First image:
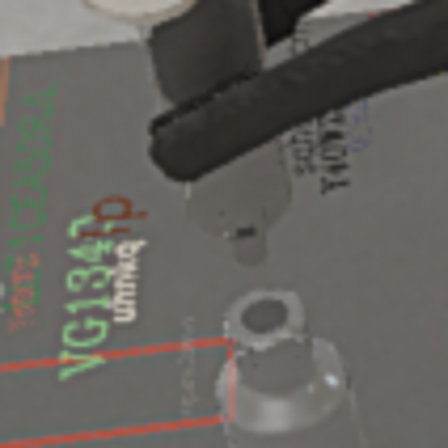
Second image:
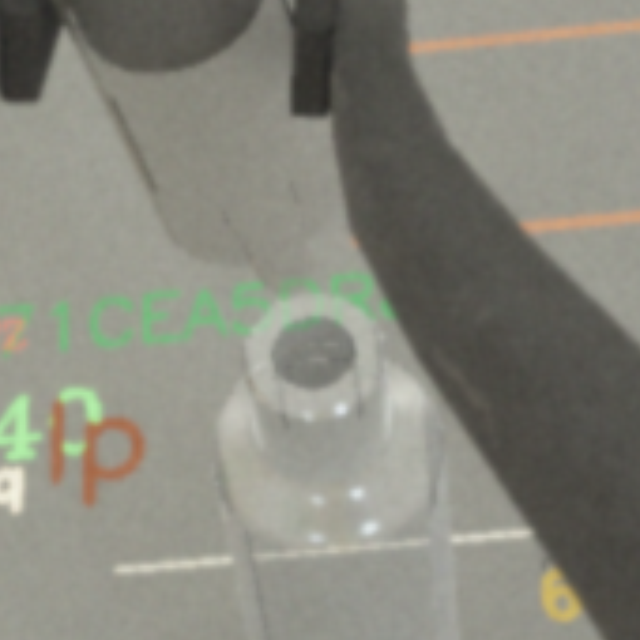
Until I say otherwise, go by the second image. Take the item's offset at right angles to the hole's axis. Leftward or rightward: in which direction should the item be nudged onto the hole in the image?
Rightward
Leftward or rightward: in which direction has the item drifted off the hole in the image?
Leftward
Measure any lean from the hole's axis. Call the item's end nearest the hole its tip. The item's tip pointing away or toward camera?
away
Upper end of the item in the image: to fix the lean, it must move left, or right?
right
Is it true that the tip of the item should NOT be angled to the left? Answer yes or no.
no
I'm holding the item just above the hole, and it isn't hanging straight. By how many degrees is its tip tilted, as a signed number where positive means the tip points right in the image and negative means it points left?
8.0°
